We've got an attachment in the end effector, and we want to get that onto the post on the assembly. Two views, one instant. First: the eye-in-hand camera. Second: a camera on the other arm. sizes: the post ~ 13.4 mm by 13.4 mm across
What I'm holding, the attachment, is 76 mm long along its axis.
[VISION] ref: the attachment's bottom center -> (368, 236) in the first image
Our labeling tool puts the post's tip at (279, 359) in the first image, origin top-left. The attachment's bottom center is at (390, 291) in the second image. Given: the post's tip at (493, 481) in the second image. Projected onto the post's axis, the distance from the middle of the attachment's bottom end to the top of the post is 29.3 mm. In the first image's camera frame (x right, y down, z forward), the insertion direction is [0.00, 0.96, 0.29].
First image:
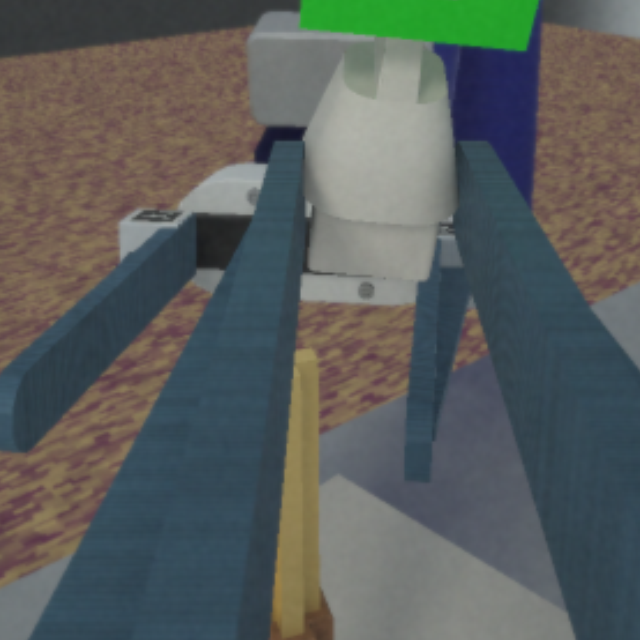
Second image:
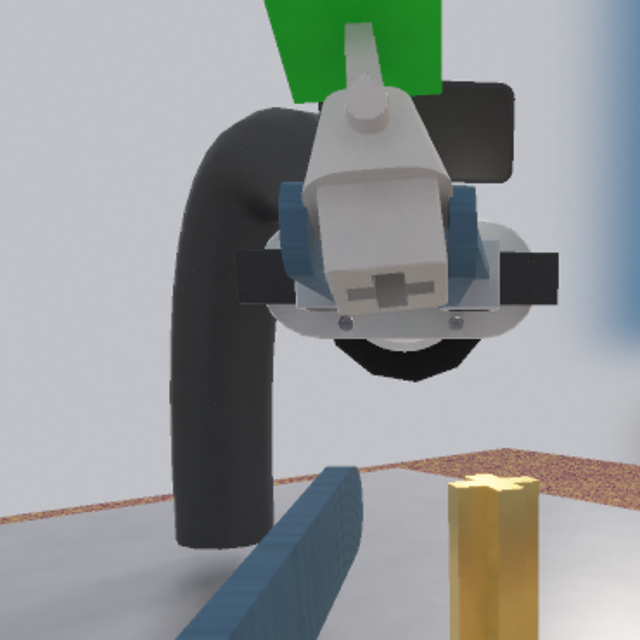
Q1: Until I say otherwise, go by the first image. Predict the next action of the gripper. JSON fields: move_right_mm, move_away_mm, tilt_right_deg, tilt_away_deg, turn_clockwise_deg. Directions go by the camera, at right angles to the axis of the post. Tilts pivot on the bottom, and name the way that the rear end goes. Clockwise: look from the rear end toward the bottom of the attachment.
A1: {"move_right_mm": -15.2, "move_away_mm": 12.9, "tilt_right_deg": -5, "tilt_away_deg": 19, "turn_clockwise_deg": -18}
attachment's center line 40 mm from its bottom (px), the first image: (404, 12)
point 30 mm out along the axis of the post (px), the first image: (276, 204)
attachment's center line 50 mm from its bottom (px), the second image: (357, 14)
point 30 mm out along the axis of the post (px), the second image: (492, 282)
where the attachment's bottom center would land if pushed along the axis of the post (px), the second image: (395, 470)
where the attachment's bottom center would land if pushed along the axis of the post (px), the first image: (366, 398)
